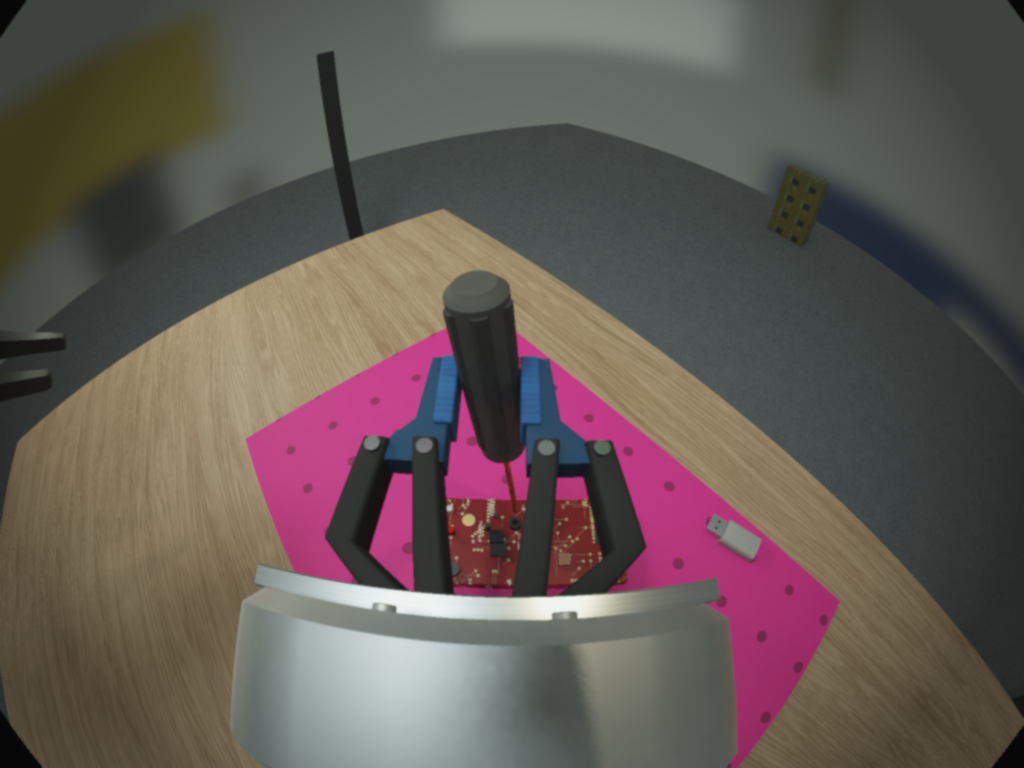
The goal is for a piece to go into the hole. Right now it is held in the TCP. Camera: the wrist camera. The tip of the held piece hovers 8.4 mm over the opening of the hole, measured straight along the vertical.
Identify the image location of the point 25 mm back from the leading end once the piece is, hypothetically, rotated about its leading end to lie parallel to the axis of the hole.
(516, 492)
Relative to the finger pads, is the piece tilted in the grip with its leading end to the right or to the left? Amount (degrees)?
5° right
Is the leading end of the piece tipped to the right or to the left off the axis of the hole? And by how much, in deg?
5° right
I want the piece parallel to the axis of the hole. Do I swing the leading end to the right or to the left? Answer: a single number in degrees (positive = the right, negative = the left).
-5
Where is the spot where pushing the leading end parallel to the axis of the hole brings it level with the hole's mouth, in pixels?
(515, 516)
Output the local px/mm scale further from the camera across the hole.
1.6
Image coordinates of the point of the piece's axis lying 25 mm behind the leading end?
(512, 492)
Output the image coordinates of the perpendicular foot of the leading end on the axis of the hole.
(515, 516)
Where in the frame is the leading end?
(515, 511)
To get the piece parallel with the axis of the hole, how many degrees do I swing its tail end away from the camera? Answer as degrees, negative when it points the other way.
0
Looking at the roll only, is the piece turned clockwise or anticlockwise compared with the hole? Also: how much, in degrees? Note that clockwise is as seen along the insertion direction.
Can't tell exactly from this view: probably between 41° clockwise and 8° anticlockwise. A closer look or another angle would help.
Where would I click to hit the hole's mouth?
(515, 522)
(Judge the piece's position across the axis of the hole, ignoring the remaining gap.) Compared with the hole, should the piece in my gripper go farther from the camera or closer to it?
It should go closer to the camera.
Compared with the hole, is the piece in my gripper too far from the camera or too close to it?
It's too far from the camera.
